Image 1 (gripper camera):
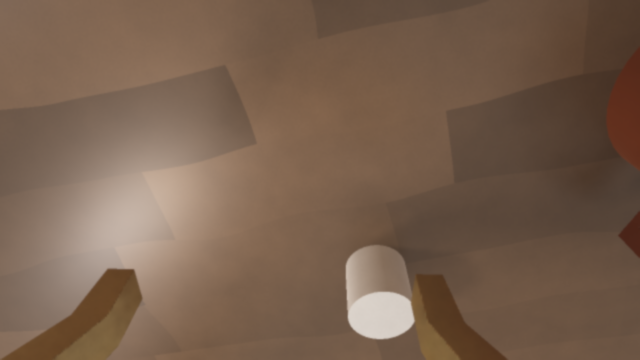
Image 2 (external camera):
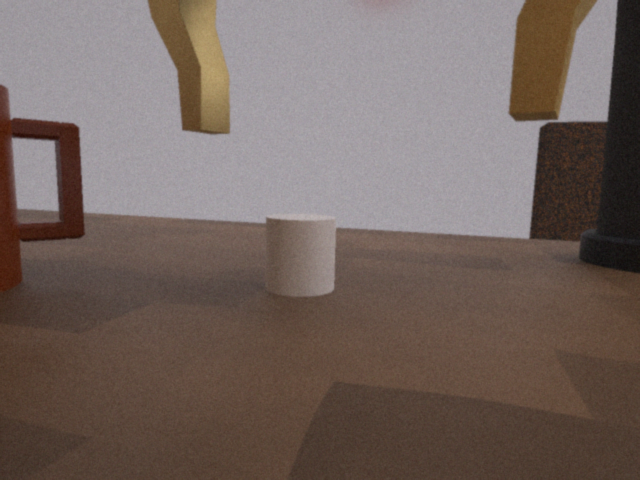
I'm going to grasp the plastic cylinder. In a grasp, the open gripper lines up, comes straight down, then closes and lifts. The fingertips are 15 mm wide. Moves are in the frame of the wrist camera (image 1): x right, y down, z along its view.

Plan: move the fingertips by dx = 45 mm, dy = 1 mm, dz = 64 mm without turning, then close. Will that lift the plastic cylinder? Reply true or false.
false

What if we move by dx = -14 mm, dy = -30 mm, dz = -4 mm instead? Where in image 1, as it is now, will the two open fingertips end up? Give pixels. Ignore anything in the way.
(94, 202) and (376, 206)
